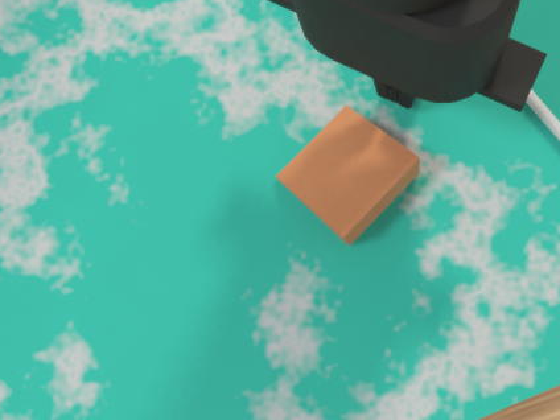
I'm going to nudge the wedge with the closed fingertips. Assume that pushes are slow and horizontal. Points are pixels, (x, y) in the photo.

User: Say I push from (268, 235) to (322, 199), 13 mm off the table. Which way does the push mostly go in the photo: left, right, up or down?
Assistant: right

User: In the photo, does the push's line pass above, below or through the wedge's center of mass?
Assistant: Through it

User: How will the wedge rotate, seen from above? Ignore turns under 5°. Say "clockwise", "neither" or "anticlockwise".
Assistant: neither
